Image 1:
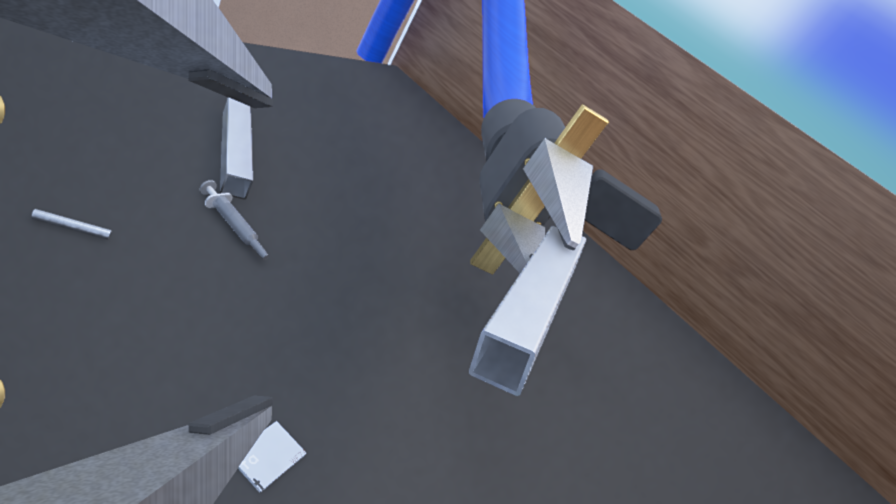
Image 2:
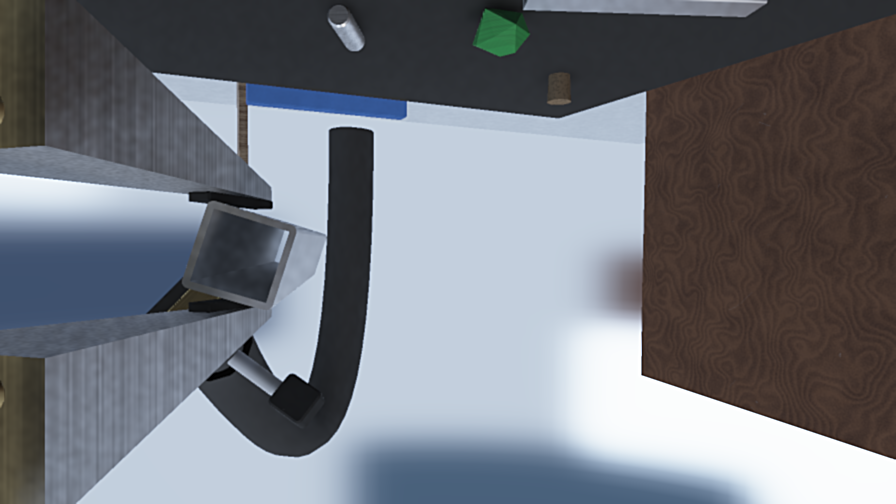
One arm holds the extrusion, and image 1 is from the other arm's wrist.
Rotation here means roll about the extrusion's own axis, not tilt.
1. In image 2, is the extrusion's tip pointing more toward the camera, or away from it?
away
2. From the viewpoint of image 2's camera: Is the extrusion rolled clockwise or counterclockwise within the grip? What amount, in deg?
17.5 degrees clockwise
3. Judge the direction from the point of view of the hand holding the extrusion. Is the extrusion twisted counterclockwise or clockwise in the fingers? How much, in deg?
17.5 degrees clockwise
